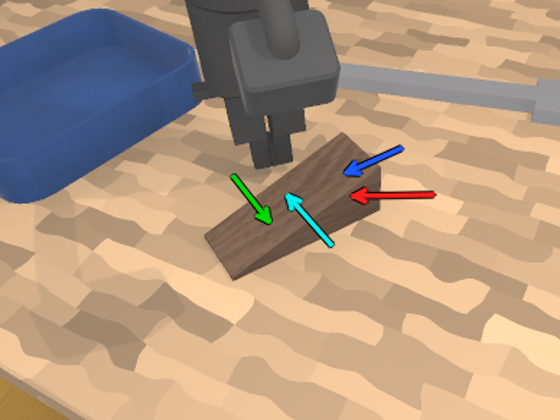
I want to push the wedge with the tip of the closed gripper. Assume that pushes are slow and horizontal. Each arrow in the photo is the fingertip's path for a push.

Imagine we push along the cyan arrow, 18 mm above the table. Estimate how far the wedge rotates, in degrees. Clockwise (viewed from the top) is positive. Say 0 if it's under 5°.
28
